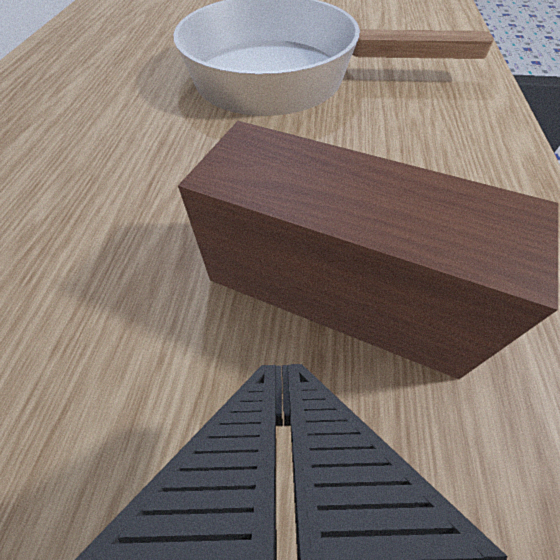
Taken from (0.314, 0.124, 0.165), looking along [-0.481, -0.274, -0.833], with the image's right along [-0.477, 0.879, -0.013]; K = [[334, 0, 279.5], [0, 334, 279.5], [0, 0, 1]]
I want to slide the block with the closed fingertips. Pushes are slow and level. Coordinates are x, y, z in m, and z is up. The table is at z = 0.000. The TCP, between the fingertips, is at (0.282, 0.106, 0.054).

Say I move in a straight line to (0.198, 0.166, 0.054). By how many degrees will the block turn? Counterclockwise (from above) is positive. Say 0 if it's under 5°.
20
